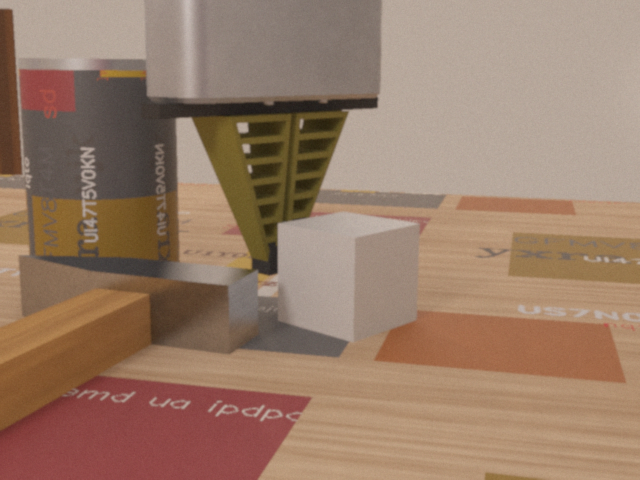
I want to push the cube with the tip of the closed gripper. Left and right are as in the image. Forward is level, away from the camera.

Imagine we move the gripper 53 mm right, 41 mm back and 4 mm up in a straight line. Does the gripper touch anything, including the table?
Yes
